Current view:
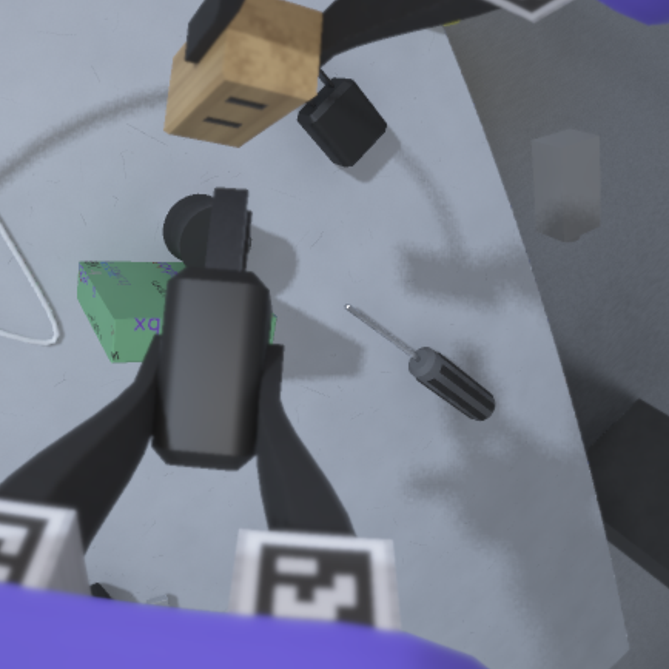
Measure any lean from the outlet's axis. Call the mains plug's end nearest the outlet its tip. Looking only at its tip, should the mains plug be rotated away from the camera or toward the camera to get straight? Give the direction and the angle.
Toward the camera, 3.6°
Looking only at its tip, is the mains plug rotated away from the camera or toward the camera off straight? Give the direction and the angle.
Away from the camera, 3.6°
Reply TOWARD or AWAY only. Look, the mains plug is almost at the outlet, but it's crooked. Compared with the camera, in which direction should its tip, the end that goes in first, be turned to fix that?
TOWARD
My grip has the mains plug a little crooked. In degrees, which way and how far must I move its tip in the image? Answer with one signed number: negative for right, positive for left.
1.5°
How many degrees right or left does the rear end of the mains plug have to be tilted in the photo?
1.5° right.
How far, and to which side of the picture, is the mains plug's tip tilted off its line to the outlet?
1.5° to the right
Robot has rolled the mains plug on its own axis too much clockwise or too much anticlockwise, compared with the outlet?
anticlockwise
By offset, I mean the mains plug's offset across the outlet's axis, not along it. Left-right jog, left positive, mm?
1.7 mm
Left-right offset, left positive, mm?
-1.7 mm
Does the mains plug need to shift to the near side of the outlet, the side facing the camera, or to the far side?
far
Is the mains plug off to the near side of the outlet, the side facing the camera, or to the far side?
near
